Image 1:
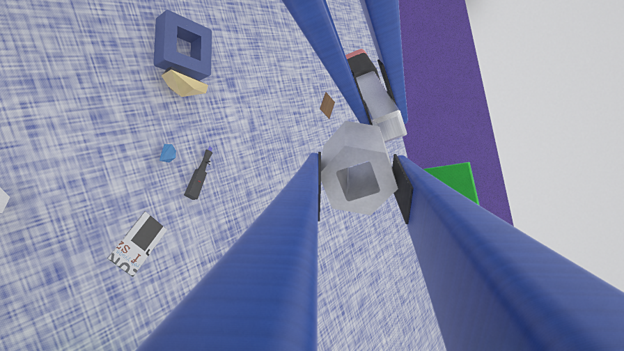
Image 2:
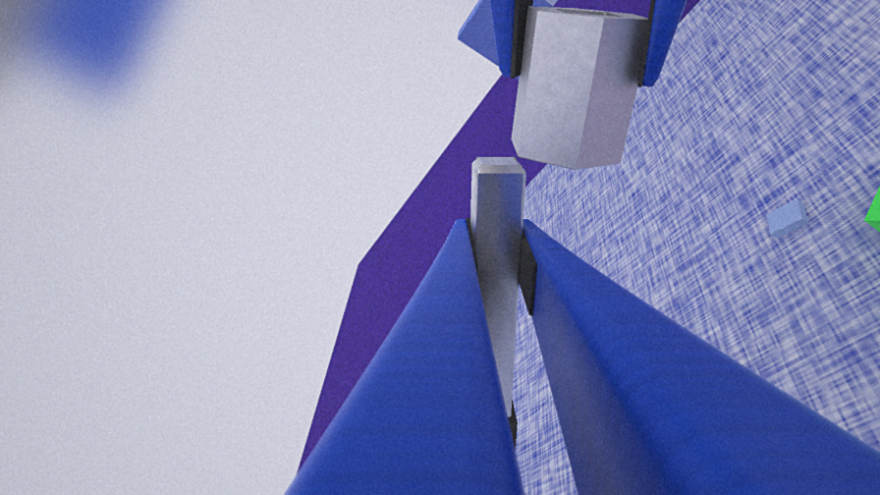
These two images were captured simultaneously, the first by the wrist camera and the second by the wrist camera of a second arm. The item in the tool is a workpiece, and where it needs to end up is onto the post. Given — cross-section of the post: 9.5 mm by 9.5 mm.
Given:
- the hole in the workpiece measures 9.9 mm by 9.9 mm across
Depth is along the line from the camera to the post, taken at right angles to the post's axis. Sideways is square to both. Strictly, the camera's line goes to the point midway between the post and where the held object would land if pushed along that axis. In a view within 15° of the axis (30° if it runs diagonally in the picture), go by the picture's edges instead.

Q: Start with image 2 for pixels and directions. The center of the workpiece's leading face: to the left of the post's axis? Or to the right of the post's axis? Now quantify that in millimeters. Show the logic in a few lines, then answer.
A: Leading end at (563, 151), post at (498, 160)
Gap along the axis ≈ 1.3 mm
Pushed straight on, it lands at (562, 158)
Its miss has a component of 64.0 px right
Scale that way ≈ 5.23 px/mm
Offset = 64.0 / 5.23 = 12.2 mm
Answer: right, 12.2 mm

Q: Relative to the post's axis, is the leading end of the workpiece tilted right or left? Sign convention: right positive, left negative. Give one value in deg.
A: -4

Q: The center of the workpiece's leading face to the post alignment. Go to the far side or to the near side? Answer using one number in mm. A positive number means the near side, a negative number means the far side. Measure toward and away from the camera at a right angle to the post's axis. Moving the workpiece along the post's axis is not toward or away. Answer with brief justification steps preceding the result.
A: Image 2: leading end at (563, 151), post at (498, 160)
Image 1: leading end at (356, 150), post at (390, 128)
Let g be the gap along the axis, d the offset away from image 2's camera, and s the offset to the right in image 2
s ≈ 12.2 mm
In image 2 it looks 2.1 mm out along the axis: 0.98 g + 0.21 d - 0.01 s = 2.1
In image 1 it looks 1.2 mm out along the axis: 0.41 g + 0.87 d - 0.28 s = 1.2
Solving: g = 1.3 mm, d = 4.7 mm
Answer: 4.7

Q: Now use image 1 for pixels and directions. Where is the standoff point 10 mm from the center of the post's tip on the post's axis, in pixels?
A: (396, 140)

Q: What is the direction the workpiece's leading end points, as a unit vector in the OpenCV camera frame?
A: [0.08, -0.40, 0.91]

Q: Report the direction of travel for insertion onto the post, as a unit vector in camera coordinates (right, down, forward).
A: [-0.01, -0.47, 0.88]

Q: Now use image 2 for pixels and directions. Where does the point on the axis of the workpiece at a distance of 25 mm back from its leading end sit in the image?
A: (587, 13)

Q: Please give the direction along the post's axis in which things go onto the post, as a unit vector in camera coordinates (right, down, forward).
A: [-0.01, 0.93, 0.36]

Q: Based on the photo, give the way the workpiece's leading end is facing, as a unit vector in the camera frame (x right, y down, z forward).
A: [-0.07, 0.89, 0.46]

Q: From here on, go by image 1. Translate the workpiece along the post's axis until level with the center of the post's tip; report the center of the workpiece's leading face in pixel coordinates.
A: (355, 149)
